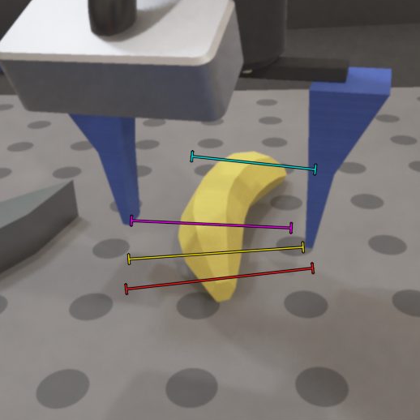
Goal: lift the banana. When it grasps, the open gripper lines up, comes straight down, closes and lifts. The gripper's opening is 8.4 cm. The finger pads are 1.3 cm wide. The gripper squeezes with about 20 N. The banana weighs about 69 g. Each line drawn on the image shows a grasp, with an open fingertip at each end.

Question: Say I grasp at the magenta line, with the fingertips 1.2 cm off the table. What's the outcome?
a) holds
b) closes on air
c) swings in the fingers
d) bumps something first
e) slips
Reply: a
